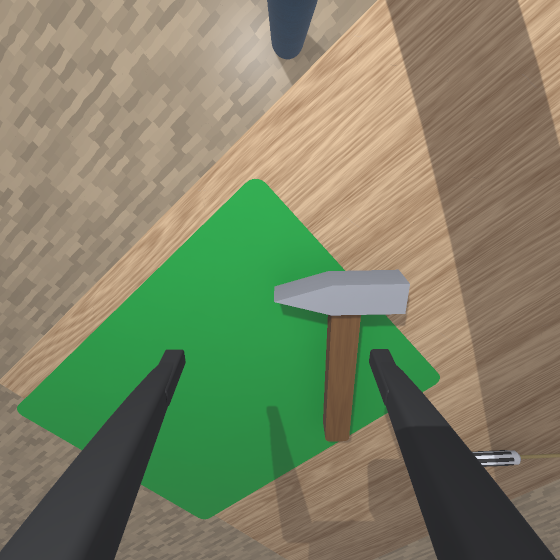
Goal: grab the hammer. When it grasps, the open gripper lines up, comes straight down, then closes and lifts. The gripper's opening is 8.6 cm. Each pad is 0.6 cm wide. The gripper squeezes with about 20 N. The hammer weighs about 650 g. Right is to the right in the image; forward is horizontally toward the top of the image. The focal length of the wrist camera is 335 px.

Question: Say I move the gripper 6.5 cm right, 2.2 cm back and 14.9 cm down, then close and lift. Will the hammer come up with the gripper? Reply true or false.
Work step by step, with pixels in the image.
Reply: Open fingertips: (302, 269) and (398, 269)
Their height above the table: 0.4 cm
Way in: a finger hits the hammer at (408, 285).
Answer: false

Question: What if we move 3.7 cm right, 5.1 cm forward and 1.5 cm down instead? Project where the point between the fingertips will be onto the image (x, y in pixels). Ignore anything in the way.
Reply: (359, 242)

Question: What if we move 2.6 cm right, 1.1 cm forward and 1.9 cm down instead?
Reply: (329, 314)
